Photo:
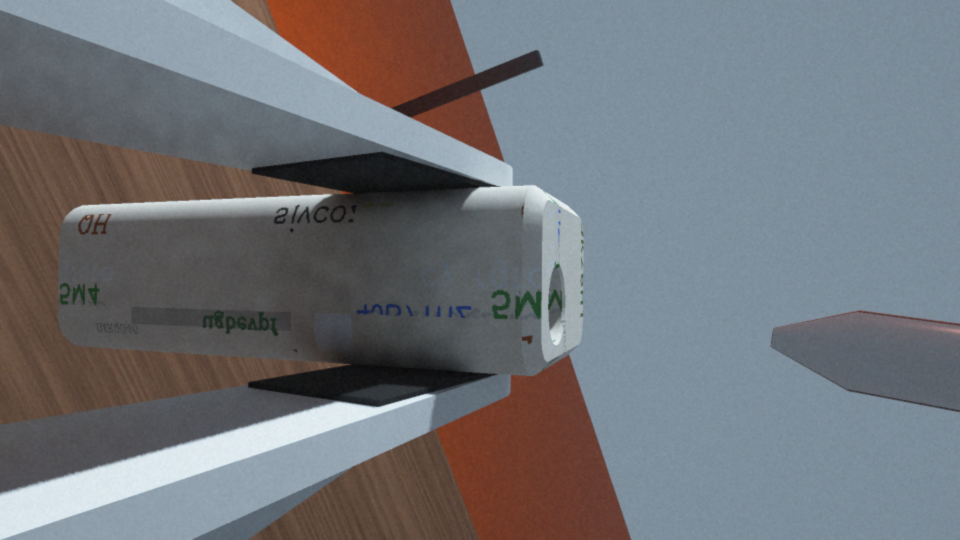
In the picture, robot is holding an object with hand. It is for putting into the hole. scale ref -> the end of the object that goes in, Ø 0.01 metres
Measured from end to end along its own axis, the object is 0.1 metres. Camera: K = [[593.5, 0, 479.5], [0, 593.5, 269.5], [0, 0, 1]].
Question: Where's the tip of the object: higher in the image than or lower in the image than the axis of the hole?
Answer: lower
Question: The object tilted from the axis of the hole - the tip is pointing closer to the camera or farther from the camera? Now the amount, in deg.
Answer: 8° farther
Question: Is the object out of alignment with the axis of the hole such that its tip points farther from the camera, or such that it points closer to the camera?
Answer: farther
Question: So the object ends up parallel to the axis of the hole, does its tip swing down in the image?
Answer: yes
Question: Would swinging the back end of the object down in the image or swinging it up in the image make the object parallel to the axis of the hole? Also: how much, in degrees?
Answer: 8° up
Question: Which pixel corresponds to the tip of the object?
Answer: (771, 337)
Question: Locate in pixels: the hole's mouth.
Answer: (557, 304)
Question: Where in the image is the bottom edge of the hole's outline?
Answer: (556, 342)
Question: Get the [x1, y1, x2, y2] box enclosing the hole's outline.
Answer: [548, 267, 564, 342]
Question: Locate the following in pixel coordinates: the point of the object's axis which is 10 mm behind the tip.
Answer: (863, 352)
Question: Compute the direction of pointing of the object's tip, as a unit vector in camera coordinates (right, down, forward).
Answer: [-0.87, -0.12, 0.47]
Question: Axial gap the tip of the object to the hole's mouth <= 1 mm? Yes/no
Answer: no
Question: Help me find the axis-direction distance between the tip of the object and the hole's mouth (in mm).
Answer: 28.3
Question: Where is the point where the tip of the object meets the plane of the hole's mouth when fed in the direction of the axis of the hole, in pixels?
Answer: (555, 329)
